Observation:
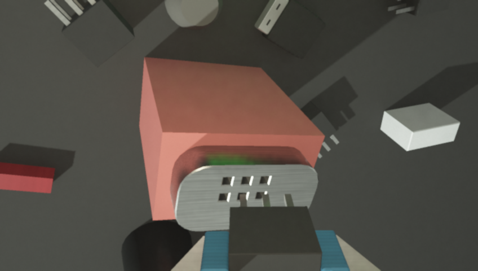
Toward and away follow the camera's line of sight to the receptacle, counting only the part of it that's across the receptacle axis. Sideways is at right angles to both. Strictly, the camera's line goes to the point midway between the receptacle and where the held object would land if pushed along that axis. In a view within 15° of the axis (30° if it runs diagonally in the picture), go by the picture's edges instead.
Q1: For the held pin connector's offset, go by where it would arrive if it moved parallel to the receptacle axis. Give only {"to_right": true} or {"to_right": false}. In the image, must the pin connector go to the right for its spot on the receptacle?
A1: {"to_right": false}
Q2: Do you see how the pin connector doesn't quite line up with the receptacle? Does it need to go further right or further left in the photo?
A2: It needs to go further left.
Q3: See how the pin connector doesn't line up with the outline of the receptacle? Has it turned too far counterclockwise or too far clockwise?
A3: counterclockwise
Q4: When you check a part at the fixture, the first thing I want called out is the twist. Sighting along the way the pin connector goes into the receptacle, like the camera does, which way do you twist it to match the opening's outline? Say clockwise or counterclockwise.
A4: clockwise
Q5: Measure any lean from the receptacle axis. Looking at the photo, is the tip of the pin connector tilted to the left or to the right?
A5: To the right.
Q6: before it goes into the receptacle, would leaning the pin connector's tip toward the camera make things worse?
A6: no
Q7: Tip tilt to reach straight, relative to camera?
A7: 16° toward the camera.
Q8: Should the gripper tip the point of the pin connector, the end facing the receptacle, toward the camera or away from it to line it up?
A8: Toward the camera
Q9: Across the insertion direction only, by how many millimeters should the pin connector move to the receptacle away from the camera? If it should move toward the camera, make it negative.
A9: +2 mm
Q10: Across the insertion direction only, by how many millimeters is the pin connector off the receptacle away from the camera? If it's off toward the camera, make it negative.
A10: -2 mm
